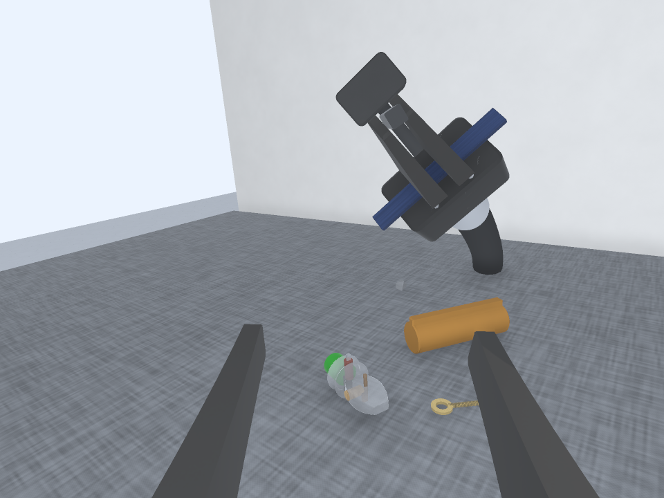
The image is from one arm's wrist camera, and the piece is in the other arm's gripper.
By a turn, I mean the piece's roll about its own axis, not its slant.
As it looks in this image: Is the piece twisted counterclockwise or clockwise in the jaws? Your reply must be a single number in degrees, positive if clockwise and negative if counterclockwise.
10
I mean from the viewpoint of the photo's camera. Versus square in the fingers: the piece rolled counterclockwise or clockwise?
Clockwise
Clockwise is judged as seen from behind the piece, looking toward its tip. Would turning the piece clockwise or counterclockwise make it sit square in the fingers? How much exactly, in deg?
Clockwise, 10°
